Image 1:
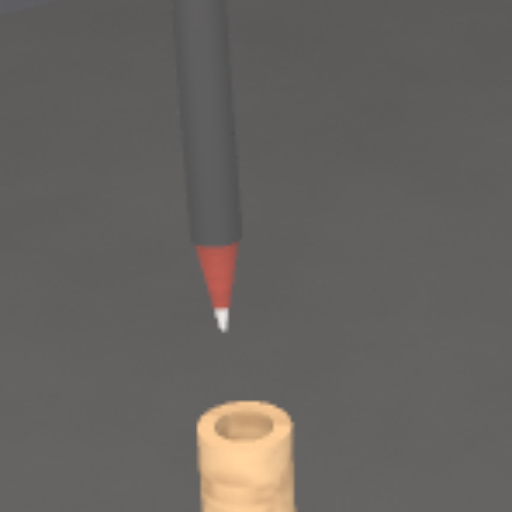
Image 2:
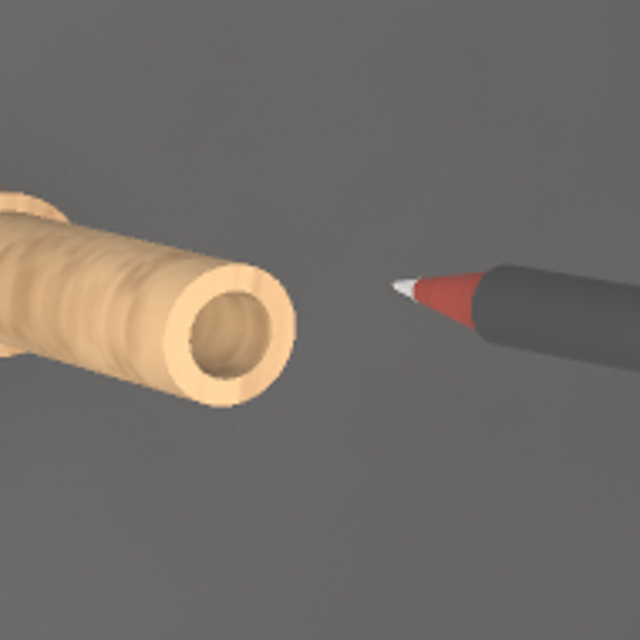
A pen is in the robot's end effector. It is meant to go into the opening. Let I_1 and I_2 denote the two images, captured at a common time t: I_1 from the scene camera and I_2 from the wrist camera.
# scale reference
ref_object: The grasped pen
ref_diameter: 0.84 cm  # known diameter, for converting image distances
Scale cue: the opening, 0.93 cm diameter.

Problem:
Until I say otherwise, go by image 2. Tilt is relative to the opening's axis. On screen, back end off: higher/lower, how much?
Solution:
Higher, 2°
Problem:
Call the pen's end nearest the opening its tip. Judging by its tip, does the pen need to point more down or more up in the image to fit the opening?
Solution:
up
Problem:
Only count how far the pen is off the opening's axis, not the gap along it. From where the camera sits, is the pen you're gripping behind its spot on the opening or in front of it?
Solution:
Behind
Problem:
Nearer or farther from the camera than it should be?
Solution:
farther
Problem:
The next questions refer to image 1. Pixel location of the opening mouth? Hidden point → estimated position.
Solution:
[244, 425]
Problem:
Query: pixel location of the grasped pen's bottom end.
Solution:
[223, 329]
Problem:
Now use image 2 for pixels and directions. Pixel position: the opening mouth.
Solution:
[231, 335]
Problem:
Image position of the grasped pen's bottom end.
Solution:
[396, 285]
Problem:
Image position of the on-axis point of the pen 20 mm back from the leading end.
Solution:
[528, 309]
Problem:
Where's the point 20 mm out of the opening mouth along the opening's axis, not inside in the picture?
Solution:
[354, 367]
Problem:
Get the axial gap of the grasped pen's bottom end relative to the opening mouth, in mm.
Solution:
10.0
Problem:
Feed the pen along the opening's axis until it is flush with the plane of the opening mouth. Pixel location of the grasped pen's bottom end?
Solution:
[336, 271]
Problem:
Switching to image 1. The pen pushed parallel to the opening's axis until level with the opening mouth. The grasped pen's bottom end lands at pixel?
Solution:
[226, 383]
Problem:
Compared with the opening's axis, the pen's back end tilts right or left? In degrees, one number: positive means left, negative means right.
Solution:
1
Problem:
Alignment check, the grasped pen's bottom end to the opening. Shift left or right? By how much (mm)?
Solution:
2.5 mm right
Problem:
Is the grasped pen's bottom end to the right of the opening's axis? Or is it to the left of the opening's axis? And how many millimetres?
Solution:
2.5 mm left
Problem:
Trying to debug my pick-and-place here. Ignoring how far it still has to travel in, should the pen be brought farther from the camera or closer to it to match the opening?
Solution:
Closer
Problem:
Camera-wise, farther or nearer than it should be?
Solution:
Farther
